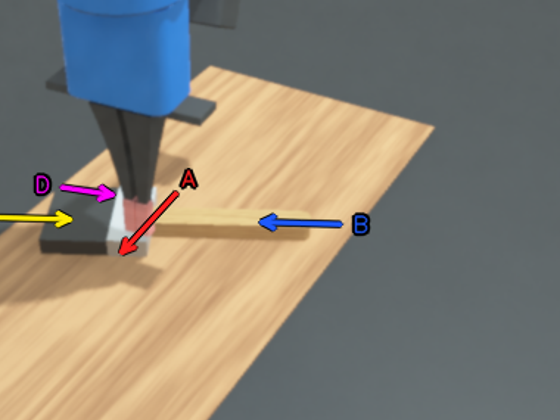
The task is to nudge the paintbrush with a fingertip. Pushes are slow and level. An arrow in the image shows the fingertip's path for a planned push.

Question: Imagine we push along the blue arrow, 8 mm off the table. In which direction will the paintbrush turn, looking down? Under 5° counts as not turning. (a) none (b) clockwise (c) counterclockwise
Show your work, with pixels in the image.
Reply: The push goes from (339, 224) to (262, 222).
In the image, it goes mostly left.
The center of mass is at (145, 221).
The push's line passes through the center of mass.
Pushing left, through the center of mass, slides it with almost no turn.
Answer: a
